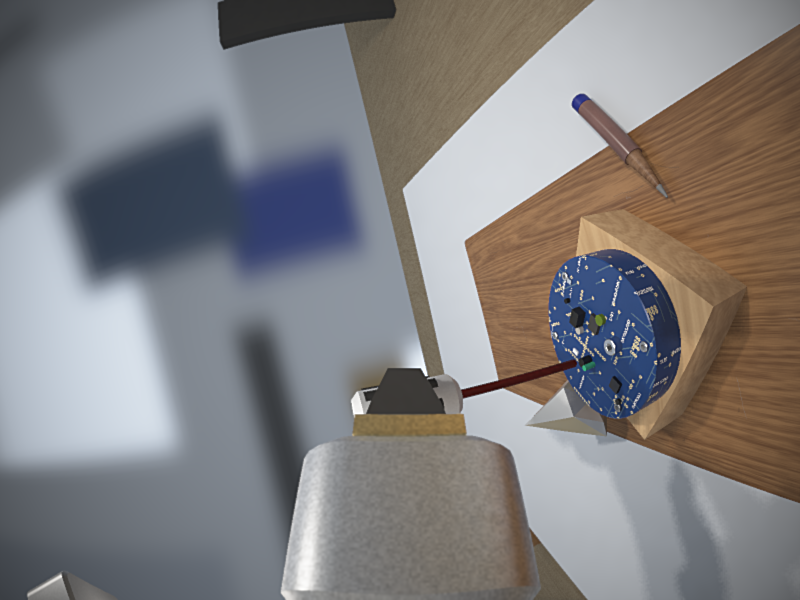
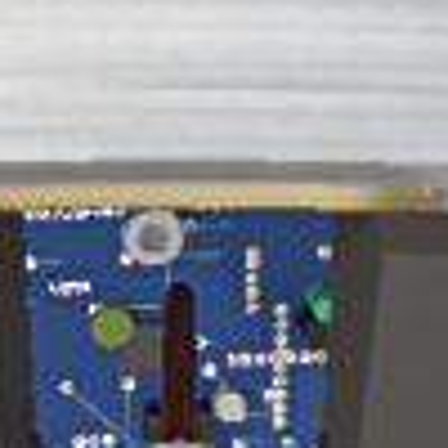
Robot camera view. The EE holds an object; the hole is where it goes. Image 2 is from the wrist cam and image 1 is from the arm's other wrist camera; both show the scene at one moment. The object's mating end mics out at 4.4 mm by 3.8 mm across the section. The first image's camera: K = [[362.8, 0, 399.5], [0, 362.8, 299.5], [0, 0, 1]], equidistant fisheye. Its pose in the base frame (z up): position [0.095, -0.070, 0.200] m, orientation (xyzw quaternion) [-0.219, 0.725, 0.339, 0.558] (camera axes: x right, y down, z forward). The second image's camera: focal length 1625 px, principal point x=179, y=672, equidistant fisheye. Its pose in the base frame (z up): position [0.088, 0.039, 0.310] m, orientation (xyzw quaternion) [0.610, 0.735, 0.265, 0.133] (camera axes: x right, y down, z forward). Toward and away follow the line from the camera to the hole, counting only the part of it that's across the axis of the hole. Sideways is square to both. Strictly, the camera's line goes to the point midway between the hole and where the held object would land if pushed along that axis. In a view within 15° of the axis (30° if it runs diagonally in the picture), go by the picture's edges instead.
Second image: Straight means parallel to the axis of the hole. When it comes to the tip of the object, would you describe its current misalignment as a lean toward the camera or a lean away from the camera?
Away

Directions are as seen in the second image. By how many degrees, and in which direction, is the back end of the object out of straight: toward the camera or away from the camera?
2.7°, toward the camera

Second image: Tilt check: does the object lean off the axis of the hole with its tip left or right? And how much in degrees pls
Right, 6.9°

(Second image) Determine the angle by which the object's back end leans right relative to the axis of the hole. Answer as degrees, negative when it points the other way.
-6.9

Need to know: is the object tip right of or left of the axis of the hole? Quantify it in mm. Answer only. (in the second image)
Right, 0.6 mm

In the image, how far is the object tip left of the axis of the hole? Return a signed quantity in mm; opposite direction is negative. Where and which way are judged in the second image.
-0.6

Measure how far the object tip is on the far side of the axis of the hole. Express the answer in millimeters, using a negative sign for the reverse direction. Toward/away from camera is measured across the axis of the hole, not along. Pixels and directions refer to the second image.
0.3

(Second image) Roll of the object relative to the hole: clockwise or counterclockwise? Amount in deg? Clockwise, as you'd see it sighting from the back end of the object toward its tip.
Can't tell exactly from this view: somewhere between 14.0° clockwise and 25.0° counterclockwise. I'd look again from closer, or from another side.
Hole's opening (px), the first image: x=609, y=347
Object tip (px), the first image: x=575, y=362
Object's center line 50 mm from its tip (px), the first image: x=492, y=386
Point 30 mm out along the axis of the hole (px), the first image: x=567, y=365
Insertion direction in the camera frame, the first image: [0.96, -0.25, 0.15]
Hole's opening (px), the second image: x=154, y=238
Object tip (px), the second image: x=179, y=293
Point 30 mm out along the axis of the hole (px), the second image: x=179, y=306
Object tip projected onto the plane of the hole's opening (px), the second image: x=158, y=238
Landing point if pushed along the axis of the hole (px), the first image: x=608, y=348
